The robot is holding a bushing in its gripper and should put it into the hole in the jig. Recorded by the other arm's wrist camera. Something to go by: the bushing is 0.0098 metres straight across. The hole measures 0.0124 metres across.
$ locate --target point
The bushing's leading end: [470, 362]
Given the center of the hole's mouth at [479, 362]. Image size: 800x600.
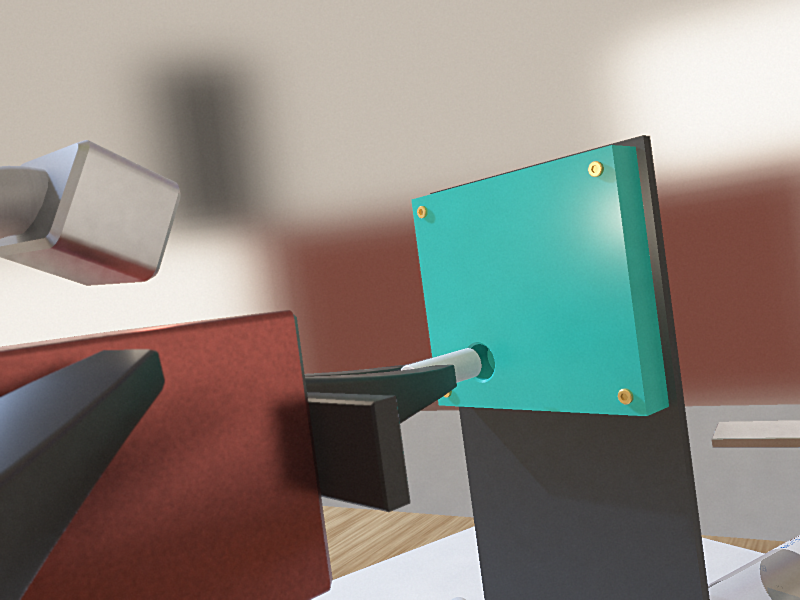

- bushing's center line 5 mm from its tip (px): [459, 365]
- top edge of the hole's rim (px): [474, 344]
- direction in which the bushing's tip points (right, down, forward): [0.74, -0.15, 0.66]
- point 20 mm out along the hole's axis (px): [438, 373]
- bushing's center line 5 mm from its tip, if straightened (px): [459, 365]
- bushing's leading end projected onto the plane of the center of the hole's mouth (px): [486, 358]

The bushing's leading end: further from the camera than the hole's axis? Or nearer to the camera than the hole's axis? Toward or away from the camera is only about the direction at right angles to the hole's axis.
nearer

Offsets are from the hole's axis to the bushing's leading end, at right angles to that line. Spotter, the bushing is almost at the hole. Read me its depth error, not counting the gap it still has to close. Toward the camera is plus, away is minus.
+3.5 mm
